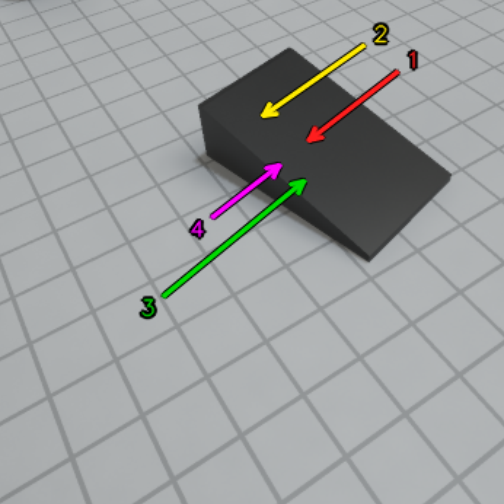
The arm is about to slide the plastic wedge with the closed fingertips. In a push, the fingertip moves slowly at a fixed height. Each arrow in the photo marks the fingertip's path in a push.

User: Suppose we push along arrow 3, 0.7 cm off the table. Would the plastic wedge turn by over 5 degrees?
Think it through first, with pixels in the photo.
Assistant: The push goes from [164, 295] to [303, 181].
In the photo, it goes mostly right.
The center of mass is at [304, 139].
The push's line passes below the center of mass.
Pushing right, below the center of mass, turns it counterclockwise.
Answer: Yes
